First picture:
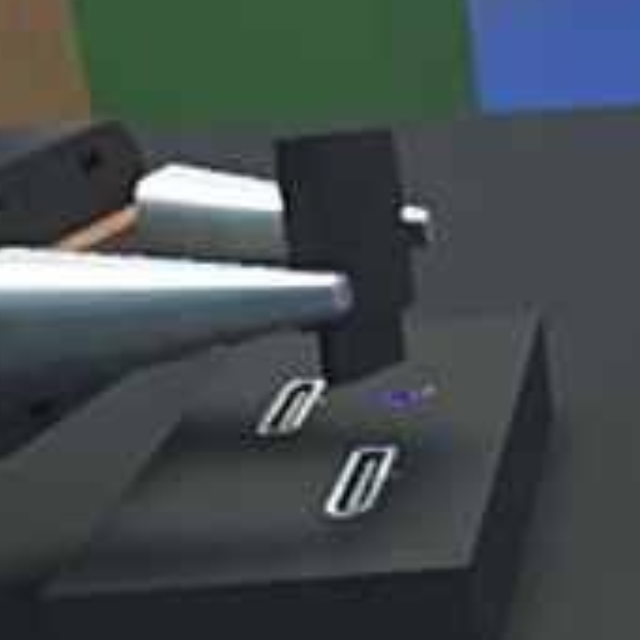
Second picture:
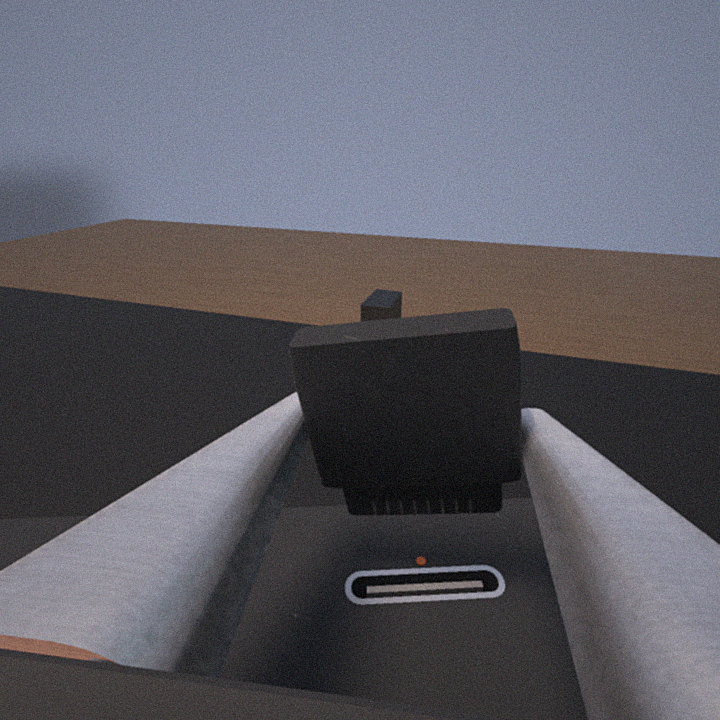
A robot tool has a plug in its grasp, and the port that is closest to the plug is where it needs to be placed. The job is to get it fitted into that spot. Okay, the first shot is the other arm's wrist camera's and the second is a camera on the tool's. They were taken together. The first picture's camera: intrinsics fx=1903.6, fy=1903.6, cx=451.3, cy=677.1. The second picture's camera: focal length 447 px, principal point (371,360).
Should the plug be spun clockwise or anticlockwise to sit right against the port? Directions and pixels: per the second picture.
anticlockwise
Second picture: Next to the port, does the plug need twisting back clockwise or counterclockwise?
counterclockwise
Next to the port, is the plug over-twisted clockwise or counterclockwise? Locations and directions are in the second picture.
clockwise
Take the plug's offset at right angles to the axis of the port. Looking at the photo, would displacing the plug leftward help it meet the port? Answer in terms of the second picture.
No
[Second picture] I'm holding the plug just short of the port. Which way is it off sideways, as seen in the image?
Left.
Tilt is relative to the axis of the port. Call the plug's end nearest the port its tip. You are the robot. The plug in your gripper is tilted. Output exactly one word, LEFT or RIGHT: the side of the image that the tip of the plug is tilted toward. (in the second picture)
RIGHT
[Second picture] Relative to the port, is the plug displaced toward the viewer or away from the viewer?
Away from the viewer
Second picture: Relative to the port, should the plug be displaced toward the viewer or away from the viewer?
Toward the viewer
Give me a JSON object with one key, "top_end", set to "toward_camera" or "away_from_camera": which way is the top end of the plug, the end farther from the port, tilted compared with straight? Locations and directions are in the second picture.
{"top_end": "toward_camera"}
